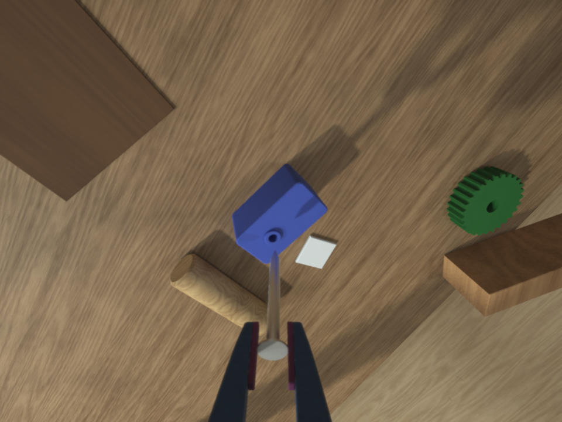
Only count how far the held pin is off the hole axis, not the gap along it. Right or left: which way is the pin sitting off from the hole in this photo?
left

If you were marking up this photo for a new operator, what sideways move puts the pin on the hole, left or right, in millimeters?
Right, 1.2 mm

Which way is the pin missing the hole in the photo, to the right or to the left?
It's missing it to the left.

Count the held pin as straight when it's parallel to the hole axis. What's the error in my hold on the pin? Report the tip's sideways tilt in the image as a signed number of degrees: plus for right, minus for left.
13°

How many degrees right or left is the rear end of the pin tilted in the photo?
13° left.

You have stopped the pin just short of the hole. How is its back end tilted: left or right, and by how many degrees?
Left, 13°
